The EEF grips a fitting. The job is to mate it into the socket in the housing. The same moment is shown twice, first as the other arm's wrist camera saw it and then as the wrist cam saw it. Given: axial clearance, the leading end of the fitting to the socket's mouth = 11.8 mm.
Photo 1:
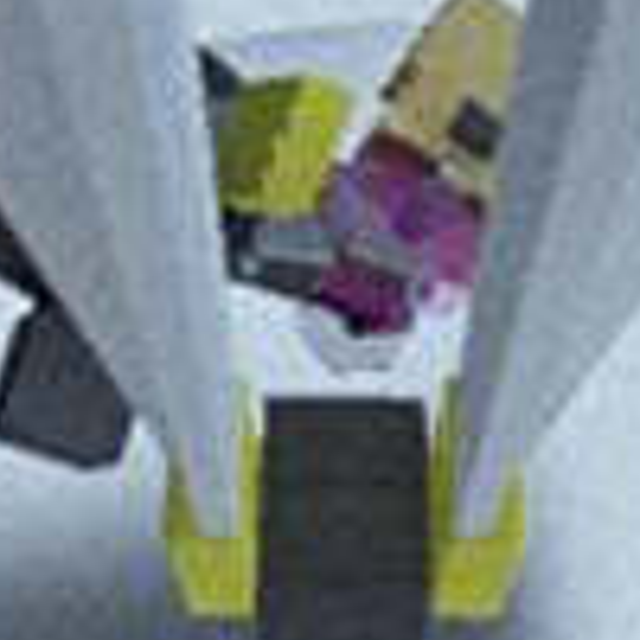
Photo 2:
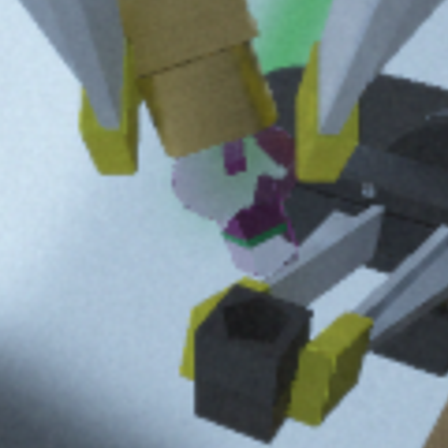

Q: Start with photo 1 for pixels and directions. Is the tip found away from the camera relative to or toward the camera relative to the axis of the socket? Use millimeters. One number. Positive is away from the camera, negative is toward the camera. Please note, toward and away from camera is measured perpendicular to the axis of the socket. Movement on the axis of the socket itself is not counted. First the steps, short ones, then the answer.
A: Photo 1: tip at x=342, y=336, socket at x=343, y=444
Photo 2: tip at x=270, y=258, socket at x=255, y=320
Let g be the gap along the axis, d the offset away from photo 1's camera, and s the offset to the right in photo 1
s ≈ -0.1 mm
In photo 1 it looks 12.1 mm out along the axis: 0.77 g - 0.63 d = 12.1
In photo 2 it looks 2.0 mm across the axis (right is positive): -0.41 d - 0.91 s = 2.0
Solving: g = 11.9 mm, d = -4.7 mm
Answer: -4.7
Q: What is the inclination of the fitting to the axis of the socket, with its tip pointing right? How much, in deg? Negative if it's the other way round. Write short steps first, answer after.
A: Tip at x=342, y=336
50 mm back along its center line: x=480, y=107
If it were straight, that would be at x=343, y=63
The difference has a component of 136.7 px right
At about 7.58 px/mm, that's 136.7 / 7.58 = 18.0 mm
Its rear end leans asin(18.0 / 50) = 21° that way, so its tip points left
Answer: -21
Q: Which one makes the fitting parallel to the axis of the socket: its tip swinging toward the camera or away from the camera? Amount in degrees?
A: Away, 6°
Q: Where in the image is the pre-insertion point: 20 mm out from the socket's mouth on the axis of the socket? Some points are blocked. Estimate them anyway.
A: x=344, y=312
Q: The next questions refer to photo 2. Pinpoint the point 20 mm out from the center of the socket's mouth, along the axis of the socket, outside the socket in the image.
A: x=260, y=236
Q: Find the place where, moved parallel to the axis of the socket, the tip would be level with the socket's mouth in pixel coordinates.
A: x=266, y=306
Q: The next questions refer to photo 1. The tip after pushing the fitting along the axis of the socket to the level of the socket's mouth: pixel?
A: x=342, y=416
